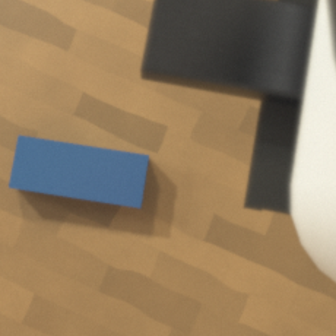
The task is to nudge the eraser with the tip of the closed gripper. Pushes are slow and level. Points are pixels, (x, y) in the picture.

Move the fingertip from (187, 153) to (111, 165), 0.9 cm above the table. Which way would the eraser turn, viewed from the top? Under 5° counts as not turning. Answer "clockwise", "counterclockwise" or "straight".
straight
